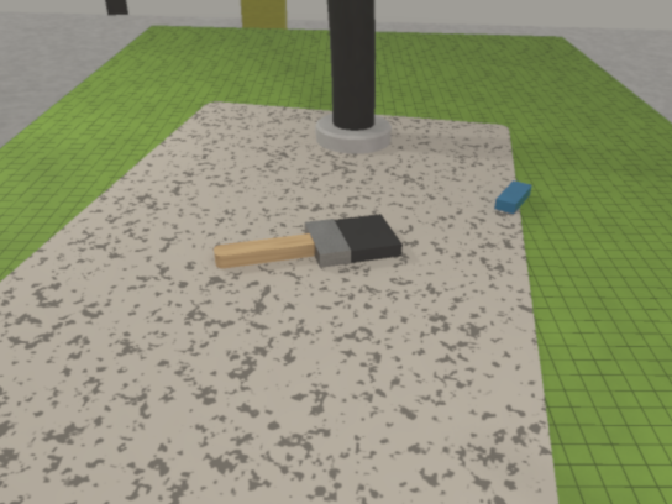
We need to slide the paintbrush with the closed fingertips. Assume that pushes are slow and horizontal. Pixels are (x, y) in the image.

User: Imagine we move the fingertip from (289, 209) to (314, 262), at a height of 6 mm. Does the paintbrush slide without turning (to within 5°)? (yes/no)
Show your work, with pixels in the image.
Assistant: In the image, it goes mostly down.
The center of mass is at (323, 242).
The push's line passes left of the center of mass.
Pushing down, left of the center of mass, turns it counterclockwise.
Answer: no
